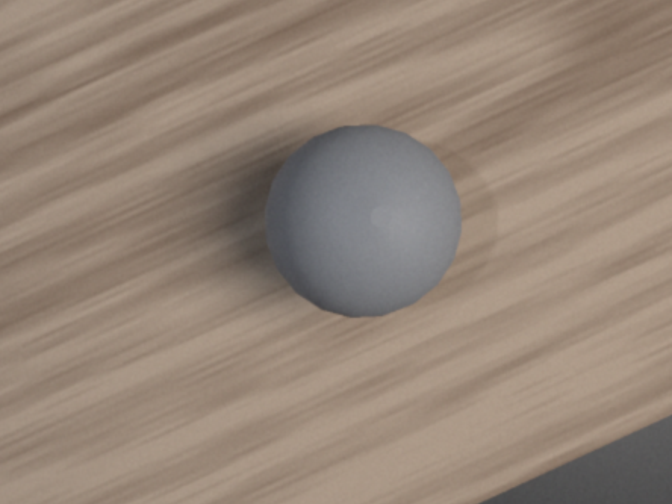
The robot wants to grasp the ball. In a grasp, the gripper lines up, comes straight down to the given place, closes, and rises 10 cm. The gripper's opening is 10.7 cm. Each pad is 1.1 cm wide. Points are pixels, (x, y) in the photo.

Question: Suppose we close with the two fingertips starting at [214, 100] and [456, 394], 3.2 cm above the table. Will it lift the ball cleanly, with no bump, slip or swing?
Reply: Yes.
